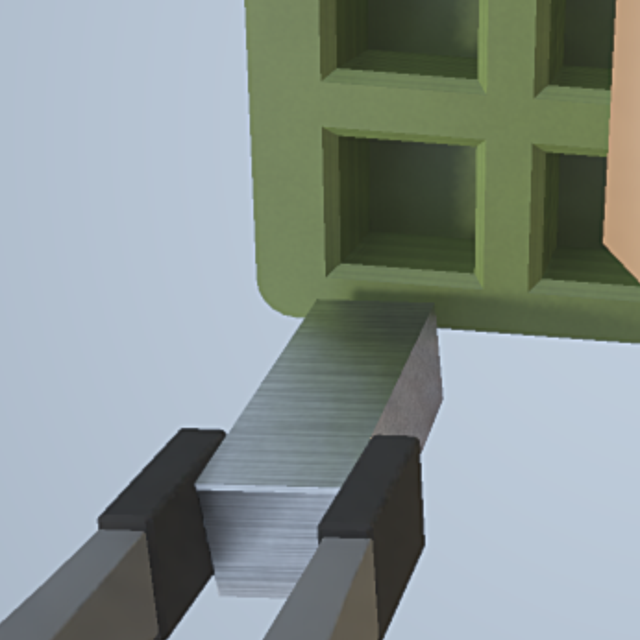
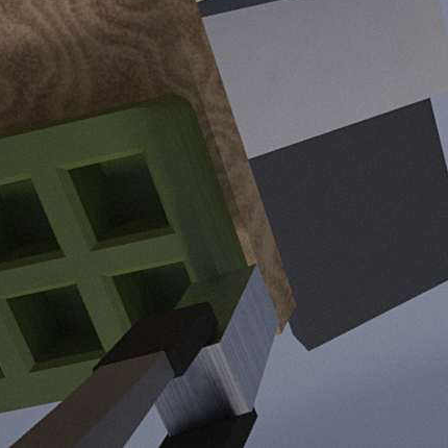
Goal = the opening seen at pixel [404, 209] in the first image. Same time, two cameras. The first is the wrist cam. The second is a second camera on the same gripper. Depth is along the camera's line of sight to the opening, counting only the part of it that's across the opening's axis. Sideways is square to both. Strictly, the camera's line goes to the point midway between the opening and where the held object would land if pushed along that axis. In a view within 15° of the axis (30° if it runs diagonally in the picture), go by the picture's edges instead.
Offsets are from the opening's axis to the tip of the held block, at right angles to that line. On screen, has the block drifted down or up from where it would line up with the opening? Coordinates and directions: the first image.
Down
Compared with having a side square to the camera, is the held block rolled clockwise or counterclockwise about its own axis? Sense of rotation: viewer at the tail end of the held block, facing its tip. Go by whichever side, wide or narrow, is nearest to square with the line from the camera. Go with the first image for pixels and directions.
counterclockwise
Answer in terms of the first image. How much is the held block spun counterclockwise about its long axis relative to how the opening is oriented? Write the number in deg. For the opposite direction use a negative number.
3
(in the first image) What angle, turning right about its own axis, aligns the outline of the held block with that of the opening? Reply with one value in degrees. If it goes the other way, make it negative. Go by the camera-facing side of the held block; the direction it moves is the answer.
3
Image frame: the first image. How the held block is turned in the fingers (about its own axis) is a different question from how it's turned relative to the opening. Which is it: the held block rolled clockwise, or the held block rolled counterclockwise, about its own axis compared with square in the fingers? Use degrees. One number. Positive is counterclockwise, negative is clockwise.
0
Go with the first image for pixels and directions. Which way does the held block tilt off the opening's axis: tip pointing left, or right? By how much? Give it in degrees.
0°
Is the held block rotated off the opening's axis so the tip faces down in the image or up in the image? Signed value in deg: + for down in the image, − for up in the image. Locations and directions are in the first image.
-8
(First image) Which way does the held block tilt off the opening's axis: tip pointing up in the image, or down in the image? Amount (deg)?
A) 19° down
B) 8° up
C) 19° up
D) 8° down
B
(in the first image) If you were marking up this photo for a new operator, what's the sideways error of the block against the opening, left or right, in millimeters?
Left, 4 mm
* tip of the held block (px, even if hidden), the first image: (382, 348)
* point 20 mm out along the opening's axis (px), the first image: (351, 269)
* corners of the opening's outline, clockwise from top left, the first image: (333, 138), (473, 150), (472, 278), (336, 267)
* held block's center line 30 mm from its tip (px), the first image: (301, 504)
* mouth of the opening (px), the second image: (157, 305)
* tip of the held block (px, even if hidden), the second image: (236, 301)
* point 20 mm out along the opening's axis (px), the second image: (114, 352)
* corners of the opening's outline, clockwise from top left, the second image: (107, 279), (180, 263), (205, 331), (135, 345)
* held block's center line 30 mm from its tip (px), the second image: (203, 371)
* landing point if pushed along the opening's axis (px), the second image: (238, 298)
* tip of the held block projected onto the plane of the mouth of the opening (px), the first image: (386, 342)
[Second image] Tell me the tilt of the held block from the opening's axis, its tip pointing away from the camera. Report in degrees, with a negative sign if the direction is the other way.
7
